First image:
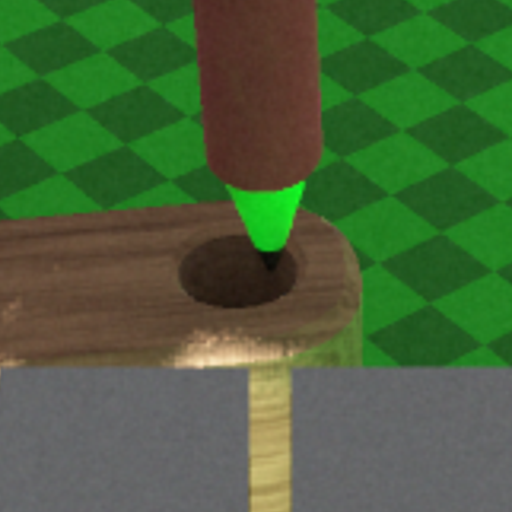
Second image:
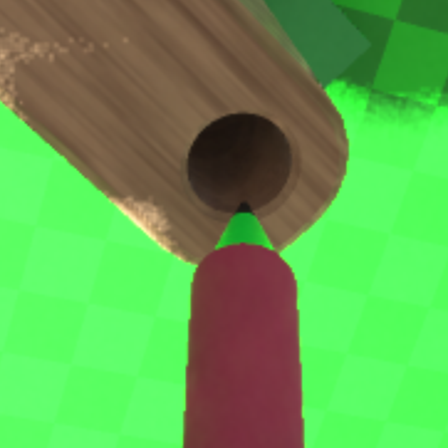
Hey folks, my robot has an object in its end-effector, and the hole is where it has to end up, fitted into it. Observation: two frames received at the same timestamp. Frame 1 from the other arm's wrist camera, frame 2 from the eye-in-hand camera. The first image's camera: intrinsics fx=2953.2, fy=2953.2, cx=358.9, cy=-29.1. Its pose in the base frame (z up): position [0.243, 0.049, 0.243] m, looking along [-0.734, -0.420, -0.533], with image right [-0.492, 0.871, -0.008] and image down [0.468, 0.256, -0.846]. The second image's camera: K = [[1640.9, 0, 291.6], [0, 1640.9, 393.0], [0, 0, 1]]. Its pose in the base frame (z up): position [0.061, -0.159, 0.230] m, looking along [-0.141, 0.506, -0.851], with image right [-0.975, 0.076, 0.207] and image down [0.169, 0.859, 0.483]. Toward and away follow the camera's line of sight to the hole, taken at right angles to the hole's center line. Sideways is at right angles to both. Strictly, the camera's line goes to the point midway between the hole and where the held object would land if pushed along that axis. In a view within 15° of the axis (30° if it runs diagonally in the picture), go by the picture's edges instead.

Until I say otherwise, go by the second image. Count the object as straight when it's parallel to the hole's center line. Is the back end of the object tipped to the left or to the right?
left
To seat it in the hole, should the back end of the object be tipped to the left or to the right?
right
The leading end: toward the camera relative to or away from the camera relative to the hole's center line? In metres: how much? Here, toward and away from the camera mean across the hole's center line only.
Away, 0.004 m
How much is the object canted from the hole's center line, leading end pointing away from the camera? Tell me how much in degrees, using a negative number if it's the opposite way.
-2
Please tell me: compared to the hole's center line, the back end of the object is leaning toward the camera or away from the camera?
Away
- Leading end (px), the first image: (271, 267)
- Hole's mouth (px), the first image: (237, 264)
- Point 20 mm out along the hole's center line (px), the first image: (231, 108)
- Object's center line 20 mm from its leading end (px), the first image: (263, 138)
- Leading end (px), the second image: (244, 206)
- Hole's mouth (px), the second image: (241, 166)
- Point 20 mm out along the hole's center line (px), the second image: (274, 234)
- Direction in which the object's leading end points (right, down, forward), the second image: [-0.02, -0.59, 0.81]
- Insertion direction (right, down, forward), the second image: [-0.21, -0.48, 0.85]
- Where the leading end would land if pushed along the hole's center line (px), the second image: (242, 201)
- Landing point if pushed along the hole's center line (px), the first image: (271, 278)
